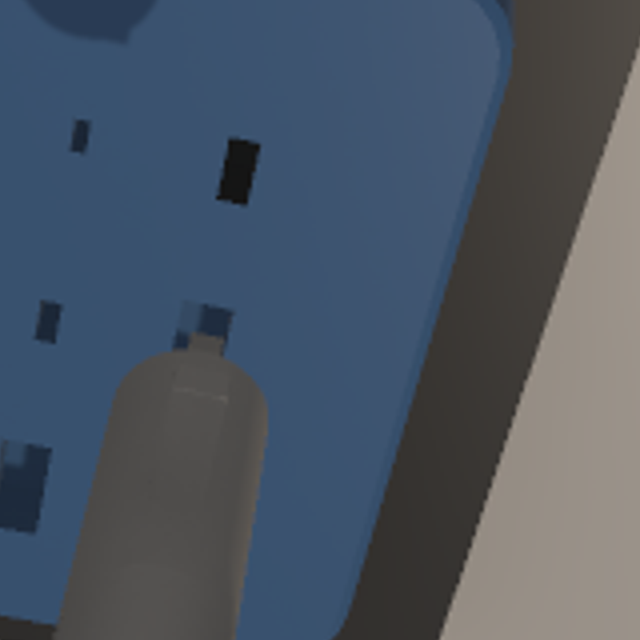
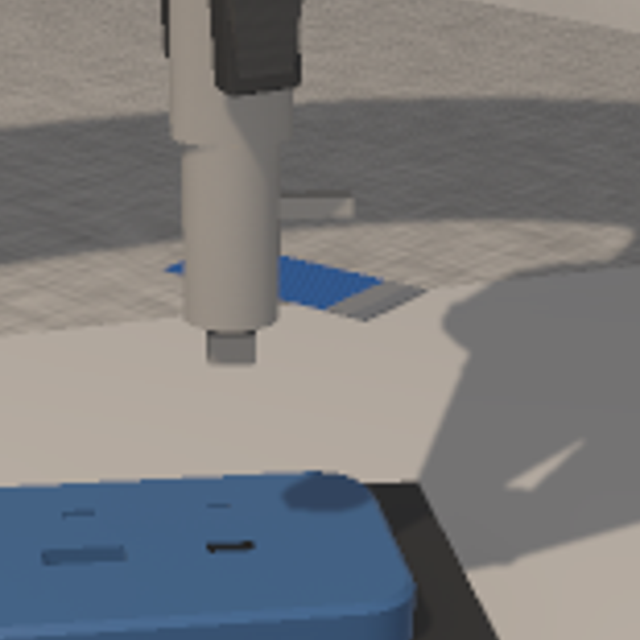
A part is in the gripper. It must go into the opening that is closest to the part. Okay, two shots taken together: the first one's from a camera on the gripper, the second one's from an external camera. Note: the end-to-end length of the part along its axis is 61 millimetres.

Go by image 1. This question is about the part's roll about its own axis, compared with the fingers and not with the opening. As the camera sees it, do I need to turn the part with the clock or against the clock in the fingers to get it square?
against
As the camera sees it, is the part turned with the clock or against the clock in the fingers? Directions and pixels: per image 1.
with
